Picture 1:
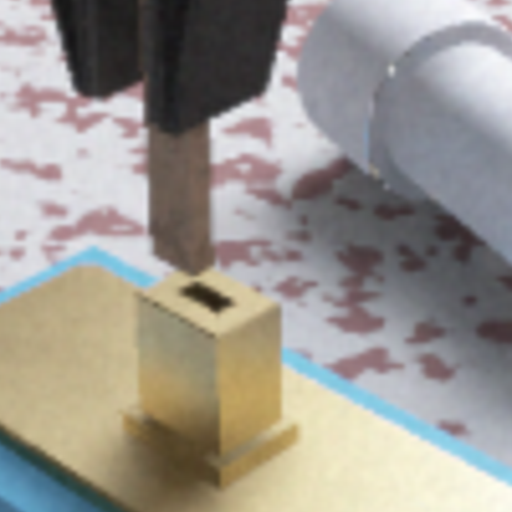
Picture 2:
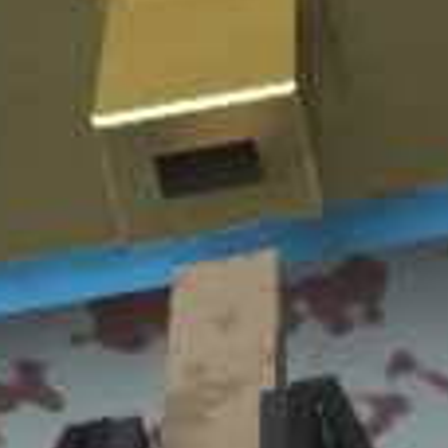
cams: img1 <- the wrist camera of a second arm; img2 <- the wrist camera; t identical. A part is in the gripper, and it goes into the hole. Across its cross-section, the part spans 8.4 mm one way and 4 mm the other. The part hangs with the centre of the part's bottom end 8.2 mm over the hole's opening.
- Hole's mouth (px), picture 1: (206, 297)
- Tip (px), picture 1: (182, 264)
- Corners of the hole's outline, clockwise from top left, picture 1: (175, 291), (196, 280), (239, 302), (217, 314)
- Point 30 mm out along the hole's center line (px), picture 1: (201, 108)
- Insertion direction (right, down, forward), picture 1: [0.03, 0.82, 0.57]
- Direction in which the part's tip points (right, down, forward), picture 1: [0.03, 0.82, 0.57]
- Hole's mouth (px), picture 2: (209, 169)
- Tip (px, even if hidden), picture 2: (230, 275)
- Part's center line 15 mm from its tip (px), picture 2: (226, 385)
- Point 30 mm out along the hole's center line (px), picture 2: (197, 381)
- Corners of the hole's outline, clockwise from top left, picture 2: (152, 156), (255, 138), (265, 182), (163, 200)
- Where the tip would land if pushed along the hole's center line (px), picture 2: (232, 222)
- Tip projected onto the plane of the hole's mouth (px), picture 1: (184, 314)
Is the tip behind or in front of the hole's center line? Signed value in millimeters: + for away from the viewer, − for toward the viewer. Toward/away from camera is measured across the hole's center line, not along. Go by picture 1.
-4
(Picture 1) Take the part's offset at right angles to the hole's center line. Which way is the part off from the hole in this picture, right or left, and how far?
Left, 3 mm
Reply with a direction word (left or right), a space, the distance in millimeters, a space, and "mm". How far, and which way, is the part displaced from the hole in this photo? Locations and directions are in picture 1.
left 3 mm
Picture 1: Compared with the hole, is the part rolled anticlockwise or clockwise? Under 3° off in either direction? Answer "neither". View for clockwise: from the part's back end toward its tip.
neither
